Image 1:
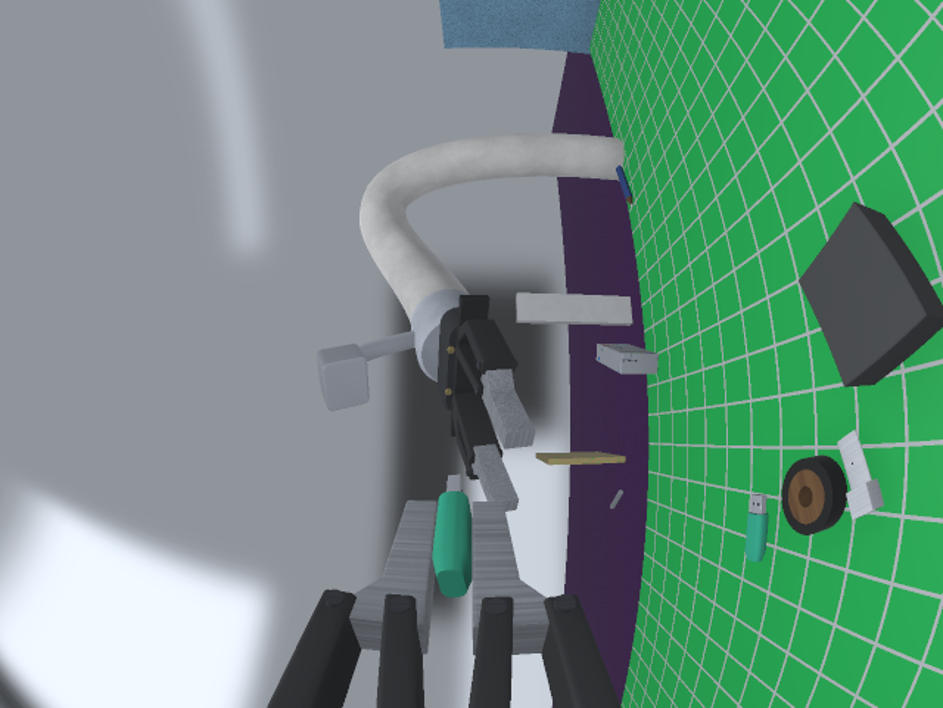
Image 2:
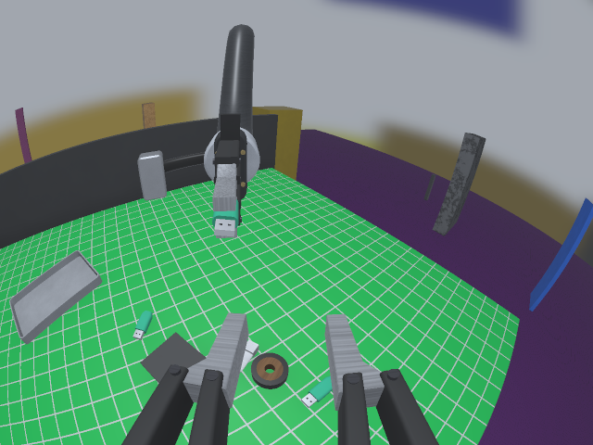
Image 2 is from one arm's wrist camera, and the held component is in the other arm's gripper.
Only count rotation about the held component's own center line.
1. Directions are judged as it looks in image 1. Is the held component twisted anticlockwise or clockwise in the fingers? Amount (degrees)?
Anticlockwise, 7.7°
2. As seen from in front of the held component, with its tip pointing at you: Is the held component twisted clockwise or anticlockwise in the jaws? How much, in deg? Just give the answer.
Clockwise, 7.7°
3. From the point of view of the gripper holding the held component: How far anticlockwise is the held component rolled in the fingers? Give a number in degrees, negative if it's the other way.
7.7
